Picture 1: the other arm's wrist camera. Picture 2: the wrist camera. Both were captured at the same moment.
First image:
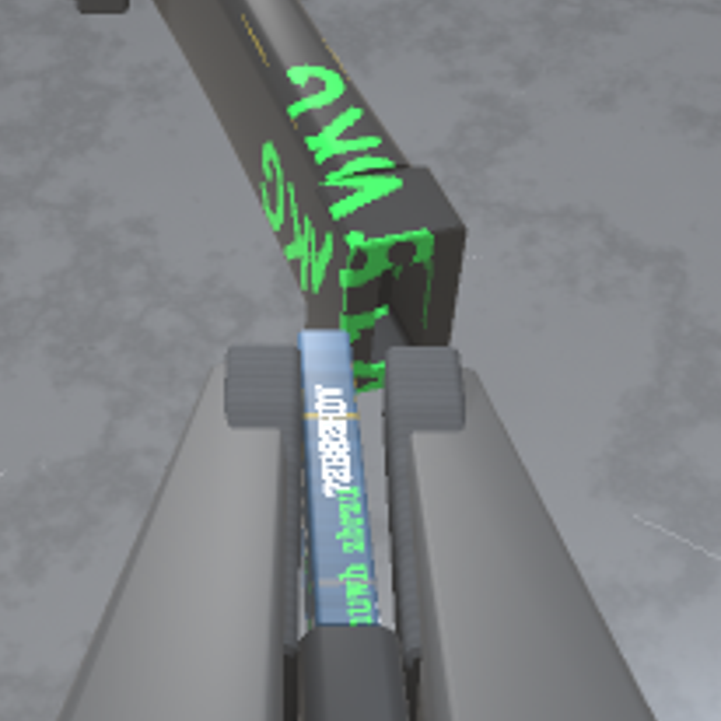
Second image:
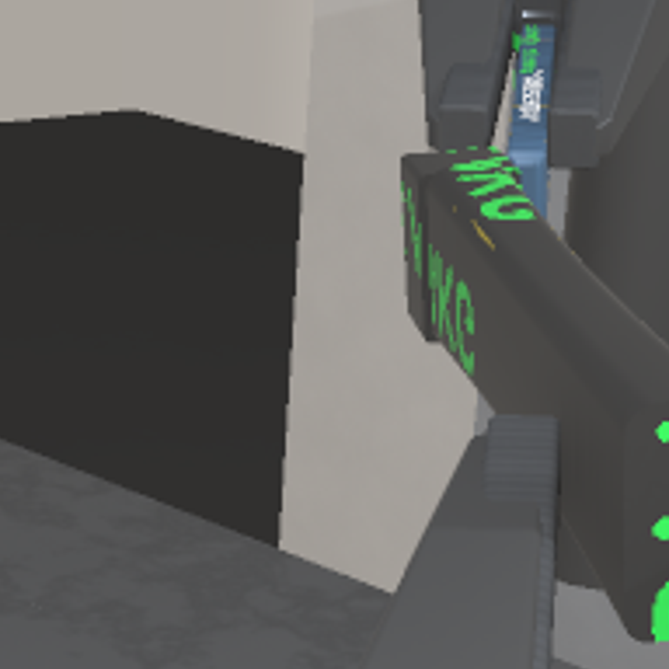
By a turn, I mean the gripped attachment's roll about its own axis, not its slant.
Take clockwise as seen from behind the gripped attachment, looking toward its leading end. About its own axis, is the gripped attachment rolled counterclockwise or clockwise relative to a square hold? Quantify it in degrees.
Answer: 2° counterclockwise
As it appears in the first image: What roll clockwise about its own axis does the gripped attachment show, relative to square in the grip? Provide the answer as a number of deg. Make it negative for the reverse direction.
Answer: 2
